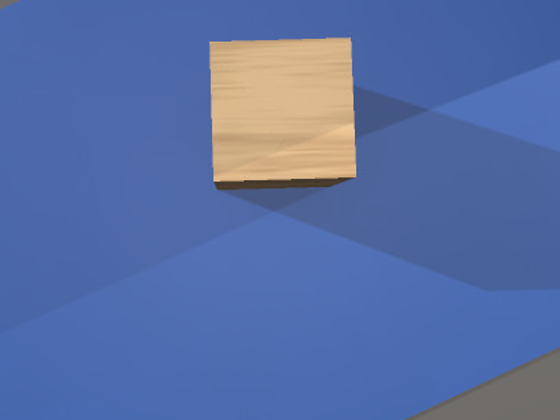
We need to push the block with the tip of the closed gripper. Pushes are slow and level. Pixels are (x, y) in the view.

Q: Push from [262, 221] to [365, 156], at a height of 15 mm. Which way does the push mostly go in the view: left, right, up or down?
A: right

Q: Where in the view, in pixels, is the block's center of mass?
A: [276, 122]

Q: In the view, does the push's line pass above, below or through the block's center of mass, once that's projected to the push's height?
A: Below it

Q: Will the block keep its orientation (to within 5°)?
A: No
